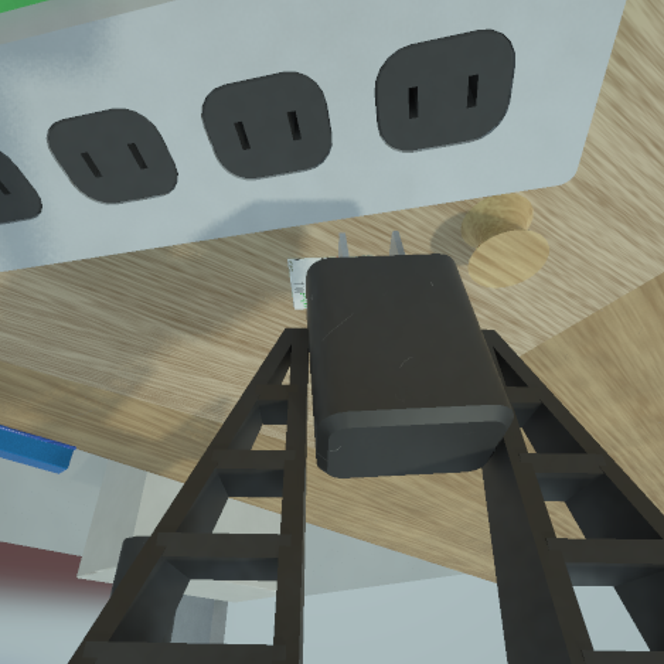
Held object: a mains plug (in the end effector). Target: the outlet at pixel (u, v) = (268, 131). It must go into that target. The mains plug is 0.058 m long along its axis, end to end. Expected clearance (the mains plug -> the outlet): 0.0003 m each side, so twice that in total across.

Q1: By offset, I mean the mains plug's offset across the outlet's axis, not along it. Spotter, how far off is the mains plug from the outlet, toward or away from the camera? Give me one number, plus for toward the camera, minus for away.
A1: -16.7 mm
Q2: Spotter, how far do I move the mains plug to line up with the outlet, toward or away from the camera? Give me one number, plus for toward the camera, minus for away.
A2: +16.7 mm
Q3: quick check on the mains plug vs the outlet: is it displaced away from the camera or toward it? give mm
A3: away from the camera, 16.7 mm
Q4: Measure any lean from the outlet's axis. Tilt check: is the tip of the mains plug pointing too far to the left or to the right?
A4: left
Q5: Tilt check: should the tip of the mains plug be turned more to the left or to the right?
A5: right
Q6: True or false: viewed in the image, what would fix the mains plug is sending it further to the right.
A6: False
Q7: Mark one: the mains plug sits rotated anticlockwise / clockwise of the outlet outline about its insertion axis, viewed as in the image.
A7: clockwise
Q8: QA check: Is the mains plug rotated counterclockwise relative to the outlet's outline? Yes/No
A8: No
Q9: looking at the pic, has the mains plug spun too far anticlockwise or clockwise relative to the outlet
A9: clockwise
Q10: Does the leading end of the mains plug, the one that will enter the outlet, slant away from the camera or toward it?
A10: away
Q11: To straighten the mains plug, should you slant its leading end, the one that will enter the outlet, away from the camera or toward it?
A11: toward
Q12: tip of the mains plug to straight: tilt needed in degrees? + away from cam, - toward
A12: -6°
